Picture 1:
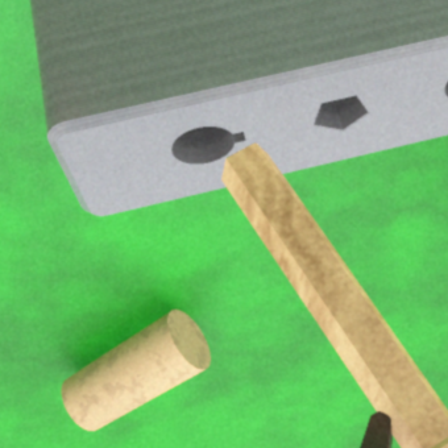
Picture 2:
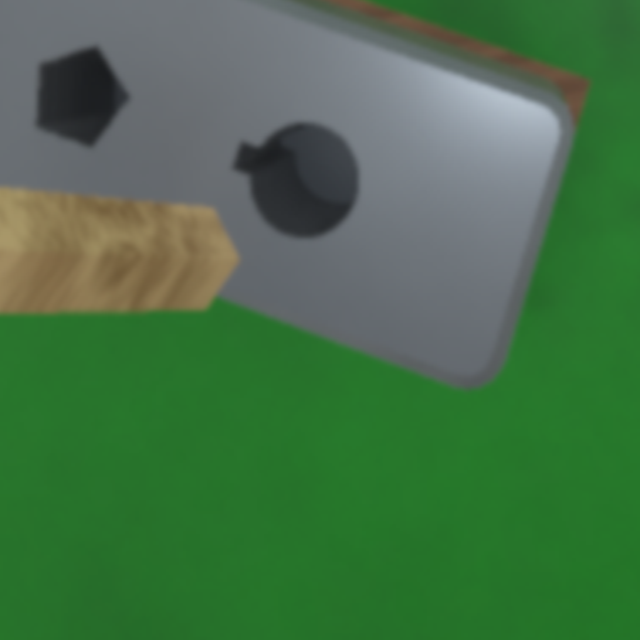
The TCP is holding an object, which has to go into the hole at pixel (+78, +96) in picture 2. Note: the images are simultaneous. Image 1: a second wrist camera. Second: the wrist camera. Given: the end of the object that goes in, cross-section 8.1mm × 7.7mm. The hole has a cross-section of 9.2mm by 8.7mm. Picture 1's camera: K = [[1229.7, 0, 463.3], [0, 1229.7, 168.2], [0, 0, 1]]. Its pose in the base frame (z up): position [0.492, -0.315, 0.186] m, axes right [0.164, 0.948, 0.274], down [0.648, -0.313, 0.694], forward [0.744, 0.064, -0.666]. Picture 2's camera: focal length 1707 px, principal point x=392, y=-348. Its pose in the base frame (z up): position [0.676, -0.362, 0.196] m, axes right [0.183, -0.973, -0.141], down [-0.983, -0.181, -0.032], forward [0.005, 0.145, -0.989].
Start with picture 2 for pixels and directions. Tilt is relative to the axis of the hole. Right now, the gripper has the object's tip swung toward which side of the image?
Right
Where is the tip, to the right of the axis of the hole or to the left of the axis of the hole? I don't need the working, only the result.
Right
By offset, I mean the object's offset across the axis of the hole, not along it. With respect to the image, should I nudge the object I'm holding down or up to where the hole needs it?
up
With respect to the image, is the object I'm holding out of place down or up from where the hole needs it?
down
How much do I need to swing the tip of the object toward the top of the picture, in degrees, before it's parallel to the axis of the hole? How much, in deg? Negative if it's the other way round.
8
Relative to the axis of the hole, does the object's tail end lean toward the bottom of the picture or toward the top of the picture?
Up
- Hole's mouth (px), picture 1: x=340, y=114
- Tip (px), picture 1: x=243, y=161
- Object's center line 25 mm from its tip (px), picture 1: x=329, y=286
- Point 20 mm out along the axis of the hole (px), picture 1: x=370, y=216
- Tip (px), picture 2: x=196, y=257
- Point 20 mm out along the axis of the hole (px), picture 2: x=13, y=107
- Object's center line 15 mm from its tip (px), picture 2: x=106, y=253
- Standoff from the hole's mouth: 10.0 mm
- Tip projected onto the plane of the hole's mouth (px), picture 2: x=217, y=242
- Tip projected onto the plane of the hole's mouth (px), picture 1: x=231, y=109
